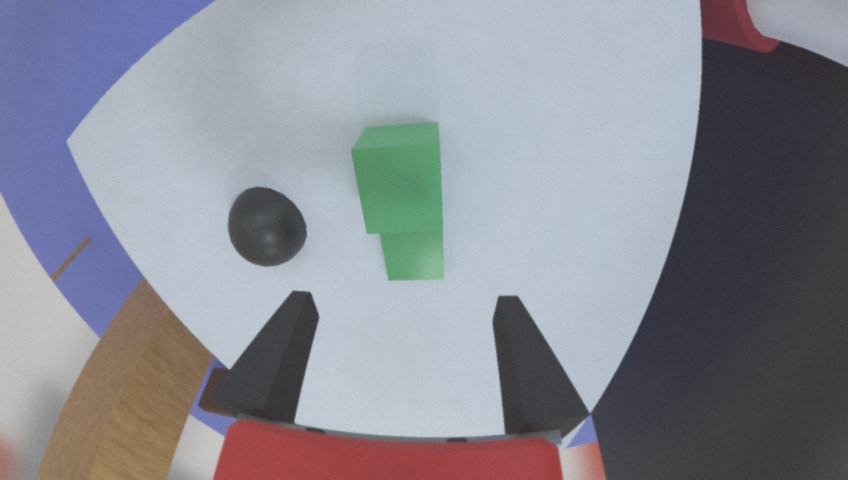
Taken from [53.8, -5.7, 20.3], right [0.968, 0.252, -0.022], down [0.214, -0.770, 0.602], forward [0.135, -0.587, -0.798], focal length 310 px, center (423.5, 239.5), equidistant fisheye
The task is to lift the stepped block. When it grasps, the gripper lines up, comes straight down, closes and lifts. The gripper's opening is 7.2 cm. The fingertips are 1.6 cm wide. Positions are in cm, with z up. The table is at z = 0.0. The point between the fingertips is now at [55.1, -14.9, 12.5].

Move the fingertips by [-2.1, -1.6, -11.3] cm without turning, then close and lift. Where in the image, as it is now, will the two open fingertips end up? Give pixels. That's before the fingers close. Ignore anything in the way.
[332, 193] and [432, 192]

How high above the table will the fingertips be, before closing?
1.2 cm

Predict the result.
A finger hits the stepped block on the way in.

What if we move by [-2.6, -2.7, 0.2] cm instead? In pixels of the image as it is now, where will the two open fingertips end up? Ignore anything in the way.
[264, 330] and [415, 341]

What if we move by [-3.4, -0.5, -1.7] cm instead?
[258, 265] and [410, 269]

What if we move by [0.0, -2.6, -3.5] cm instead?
[331, 286] and [466, 289]

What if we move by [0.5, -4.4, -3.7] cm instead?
[340, 305] and [463, 308]

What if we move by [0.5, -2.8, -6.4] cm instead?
[350, 256] and [468, 258]

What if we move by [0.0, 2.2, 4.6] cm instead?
[273, 377] and [552, 386]

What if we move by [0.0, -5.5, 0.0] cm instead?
[316, 366] and [451, 373]
